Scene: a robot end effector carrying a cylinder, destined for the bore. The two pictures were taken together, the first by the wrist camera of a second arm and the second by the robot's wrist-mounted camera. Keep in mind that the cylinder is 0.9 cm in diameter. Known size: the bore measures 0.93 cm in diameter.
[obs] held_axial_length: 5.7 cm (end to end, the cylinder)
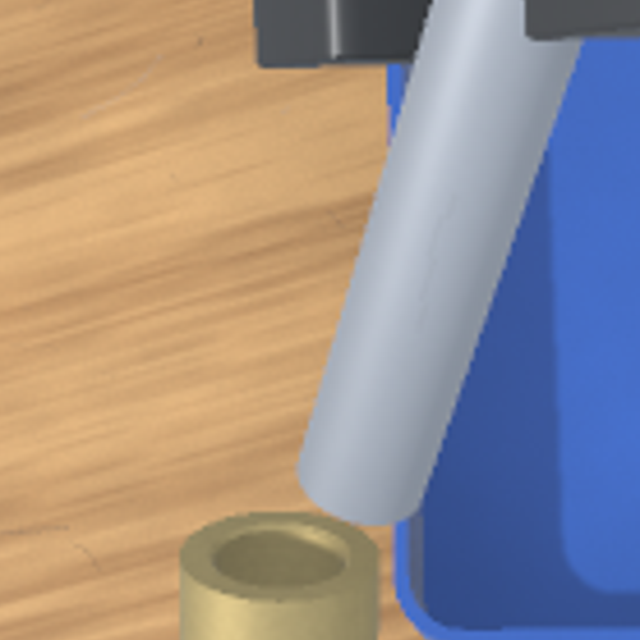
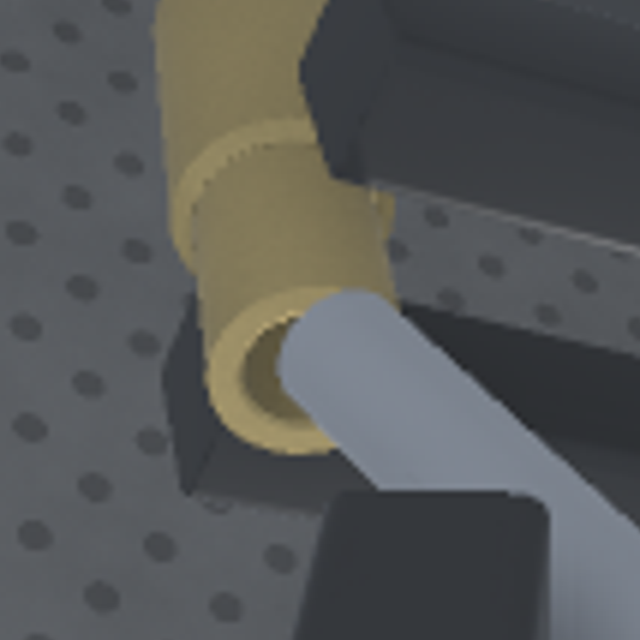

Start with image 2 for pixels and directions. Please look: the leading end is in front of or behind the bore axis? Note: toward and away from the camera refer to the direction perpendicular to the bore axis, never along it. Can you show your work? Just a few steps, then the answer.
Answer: Image 2: leading end at (339, 350), bore at (309, 371)
Image 1: leading end at (360, 479), bore at (279, 554)
Let g be the gap along the axis, d the offset away from image 2's camera, and s the offset to the right in image 2
s ≈ 2.2 mm
In image 2 it looks -1.0 mm out along the axis: 0.58 g + 0.82 d - 0.01 s = -1.0
In image 1 it looks 5.2 mm out along the axis: 0.89 g - 0.23 d - 0.39 s = 5.2
Solving: g = 5.5 mm, d = -5.1 mm
Answer: In front
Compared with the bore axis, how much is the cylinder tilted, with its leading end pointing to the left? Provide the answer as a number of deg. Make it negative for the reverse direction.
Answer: 21
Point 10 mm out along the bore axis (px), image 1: (280, 423)
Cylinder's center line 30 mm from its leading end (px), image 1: (474, 122)
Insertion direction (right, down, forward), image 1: [0.00, 0.94, 0.34]
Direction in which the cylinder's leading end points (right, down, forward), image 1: [-0.20, 0.77, 0.60]
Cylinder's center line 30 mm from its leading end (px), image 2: (575, 576)
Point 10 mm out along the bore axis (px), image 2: (323, 457)
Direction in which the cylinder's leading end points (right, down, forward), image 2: [-0.58, -0.35, 0.74]
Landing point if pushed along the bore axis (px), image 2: (331, 305)
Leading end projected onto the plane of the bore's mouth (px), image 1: (358, 550)
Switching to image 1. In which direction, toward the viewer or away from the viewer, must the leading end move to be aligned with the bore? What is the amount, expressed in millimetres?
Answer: Toward, 0.8 mm
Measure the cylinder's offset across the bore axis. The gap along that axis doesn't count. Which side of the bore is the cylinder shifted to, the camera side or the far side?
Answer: The far side, 0.8 mm.
